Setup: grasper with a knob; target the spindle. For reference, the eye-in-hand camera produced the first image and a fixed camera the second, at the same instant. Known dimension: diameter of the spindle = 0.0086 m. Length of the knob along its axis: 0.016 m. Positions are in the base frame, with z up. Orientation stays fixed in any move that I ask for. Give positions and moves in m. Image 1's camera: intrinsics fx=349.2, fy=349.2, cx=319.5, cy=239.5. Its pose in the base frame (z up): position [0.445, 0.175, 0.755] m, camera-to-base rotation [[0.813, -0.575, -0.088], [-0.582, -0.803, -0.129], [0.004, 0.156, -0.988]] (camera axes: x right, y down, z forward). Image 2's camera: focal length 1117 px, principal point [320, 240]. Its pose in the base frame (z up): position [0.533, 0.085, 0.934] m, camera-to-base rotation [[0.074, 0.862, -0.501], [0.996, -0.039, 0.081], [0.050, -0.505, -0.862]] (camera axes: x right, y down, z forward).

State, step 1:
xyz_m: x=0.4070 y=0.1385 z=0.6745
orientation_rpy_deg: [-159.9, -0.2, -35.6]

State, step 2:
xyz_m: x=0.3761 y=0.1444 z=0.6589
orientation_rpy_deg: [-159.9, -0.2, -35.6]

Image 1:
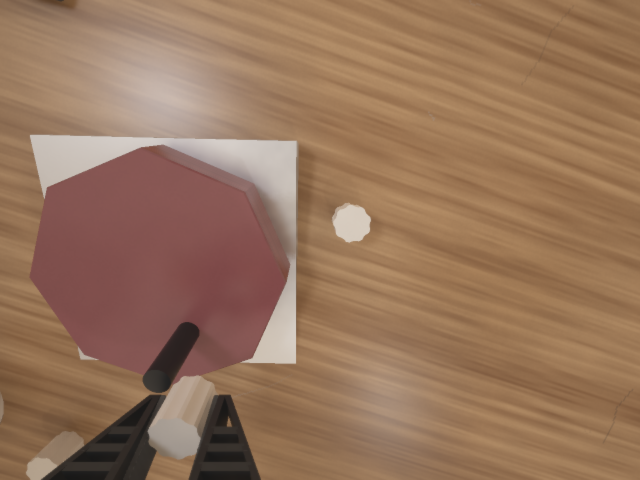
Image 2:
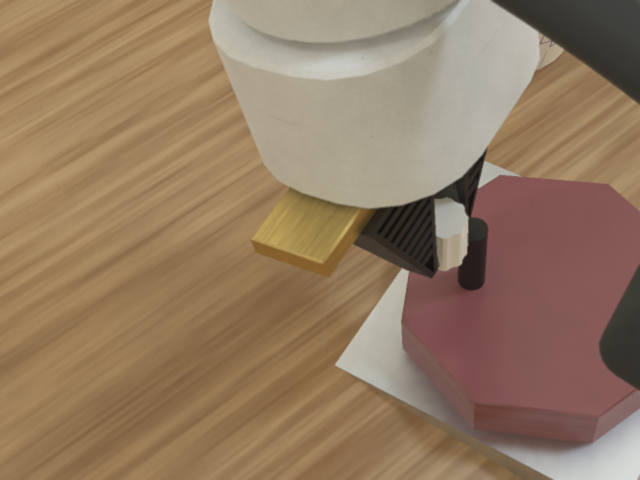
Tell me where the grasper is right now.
x=0.3761 y=0.1444 z=0.6589

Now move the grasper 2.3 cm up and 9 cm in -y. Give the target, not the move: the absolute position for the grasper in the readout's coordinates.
x=0.3761 y=0.0544 z=0.6819

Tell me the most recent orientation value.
[-159.9, -0.2, -35.6]

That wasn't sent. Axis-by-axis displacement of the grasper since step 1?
x=-0.0309 y=0.0059 z=-0.0156

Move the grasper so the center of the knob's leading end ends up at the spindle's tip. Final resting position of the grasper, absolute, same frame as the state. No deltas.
x=0.3694 y=0.1545 z=0.6594
